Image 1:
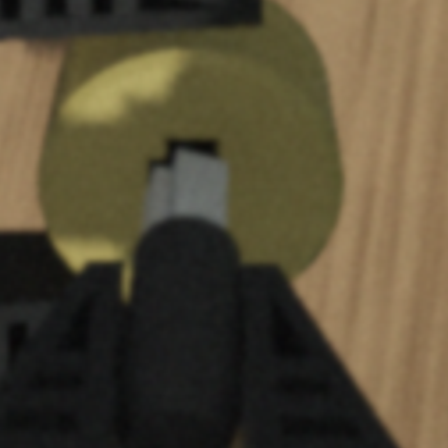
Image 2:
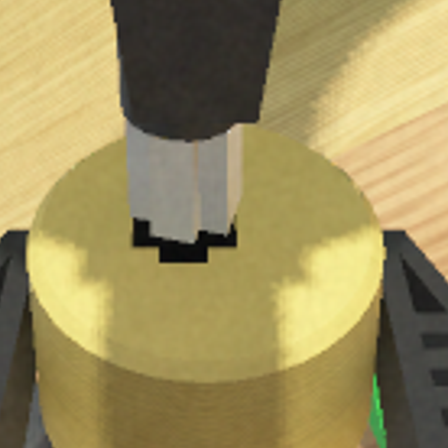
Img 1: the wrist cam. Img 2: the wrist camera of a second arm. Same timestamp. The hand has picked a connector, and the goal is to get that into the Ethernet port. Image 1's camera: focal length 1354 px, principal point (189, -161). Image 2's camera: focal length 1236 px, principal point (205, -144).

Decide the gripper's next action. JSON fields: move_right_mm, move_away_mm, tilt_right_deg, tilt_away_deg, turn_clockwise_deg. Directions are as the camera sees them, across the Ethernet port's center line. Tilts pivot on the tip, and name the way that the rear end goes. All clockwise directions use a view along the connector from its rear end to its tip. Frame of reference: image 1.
{"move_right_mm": 0.0, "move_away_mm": -0.2, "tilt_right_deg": 1, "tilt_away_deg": 0, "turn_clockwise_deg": -15}
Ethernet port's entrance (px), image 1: (190, 177)
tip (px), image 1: (190, 191)
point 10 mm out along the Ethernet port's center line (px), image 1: (189, 222)
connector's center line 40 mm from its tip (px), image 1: (177, 409)
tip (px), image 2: (186, 207)
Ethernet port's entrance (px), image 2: (184, 226)
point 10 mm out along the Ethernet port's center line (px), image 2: (183, 159)
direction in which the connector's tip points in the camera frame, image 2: [0.01, 0.89, 0.46]
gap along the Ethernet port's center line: 2.9 mm
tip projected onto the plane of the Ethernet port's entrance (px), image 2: (186, 226)
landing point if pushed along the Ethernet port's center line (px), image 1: (190, 179)
